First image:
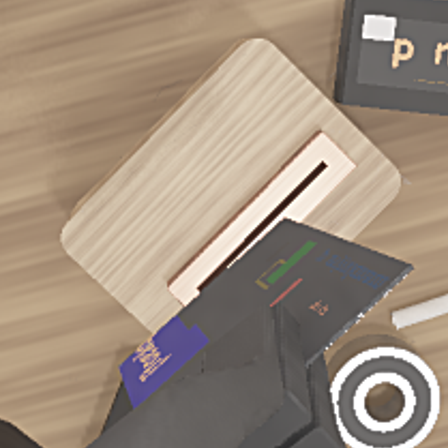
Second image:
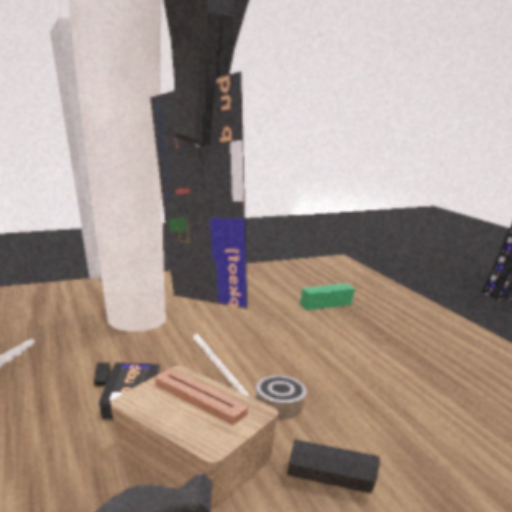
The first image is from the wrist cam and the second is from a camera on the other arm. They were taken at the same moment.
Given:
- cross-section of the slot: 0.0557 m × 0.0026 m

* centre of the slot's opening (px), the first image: [261, 227]
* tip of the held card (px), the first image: [203, 291]
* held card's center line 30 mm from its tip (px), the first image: [226, 314]
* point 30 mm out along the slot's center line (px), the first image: [271, 247]
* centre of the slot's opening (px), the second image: [199, 390]
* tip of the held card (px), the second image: [207, 301]
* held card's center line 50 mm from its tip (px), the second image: [199, 188]
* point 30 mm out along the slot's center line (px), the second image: [199, 348]
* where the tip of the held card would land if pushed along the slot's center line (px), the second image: [206, 407]
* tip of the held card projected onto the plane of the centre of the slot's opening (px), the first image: [196, 237]
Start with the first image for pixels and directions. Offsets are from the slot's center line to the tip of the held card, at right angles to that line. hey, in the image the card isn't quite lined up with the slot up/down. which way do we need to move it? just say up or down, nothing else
up
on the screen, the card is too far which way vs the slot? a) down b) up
a
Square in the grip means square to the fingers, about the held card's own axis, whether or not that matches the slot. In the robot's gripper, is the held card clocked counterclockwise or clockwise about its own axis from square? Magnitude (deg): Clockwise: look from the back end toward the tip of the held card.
0°
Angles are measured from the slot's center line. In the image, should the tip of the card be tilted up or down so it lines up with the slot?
up
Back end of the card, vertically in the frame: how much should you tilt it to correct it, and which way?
5°, down
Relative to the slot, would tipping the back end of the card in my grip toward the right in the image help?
No
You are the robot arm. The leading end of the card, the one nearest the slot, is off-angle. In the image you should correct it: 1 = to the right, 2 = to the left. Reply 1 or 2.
1
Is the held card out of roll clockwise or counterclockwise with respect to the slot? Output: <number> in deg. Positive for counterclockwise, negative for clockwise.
-5
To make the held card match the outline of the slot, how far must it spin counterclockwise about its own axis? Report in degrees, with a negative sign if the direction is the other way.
5
